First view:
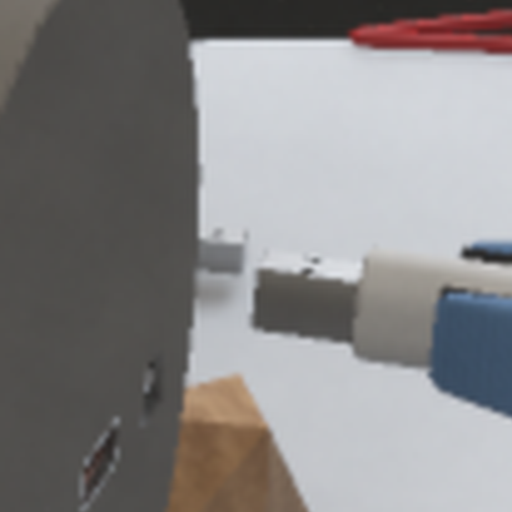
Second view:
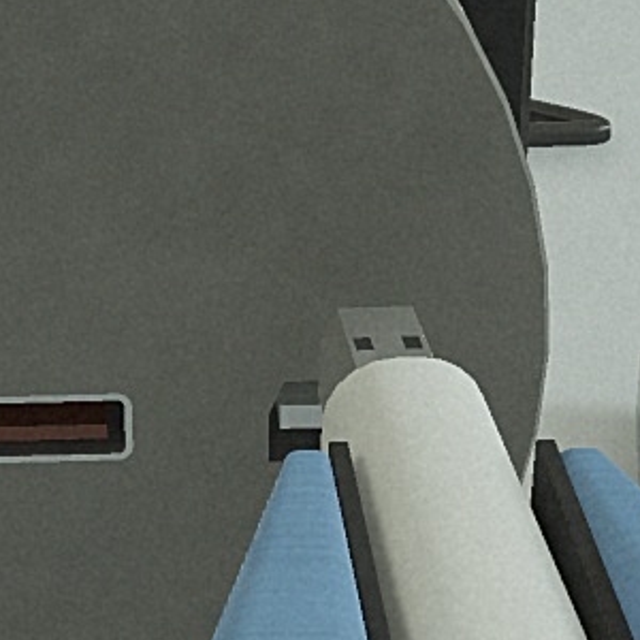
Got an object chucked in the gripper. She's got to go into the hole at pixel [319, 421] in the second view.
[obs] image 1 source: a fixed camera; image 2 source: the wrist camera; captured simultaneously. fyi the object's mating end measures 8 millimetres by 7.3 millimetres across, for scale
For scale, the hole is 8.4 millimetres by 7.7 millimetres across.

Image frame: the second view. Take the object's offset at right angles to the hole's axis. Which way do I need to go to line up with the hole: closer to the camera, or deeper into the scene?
Deeper into the scene.
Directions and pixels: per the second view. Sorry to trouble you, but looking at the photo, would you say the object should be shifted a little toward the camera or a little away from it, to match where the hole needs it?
away
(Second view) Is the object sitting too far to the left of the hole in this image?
No
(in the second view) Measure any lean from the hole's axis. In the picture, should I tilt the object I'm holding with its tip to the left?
No
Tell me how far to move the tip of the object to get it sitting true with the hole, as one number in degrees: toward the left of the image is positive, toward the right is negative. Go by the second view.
-2°
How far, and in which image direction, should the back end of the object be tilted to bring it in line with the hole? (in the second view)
2° to the left
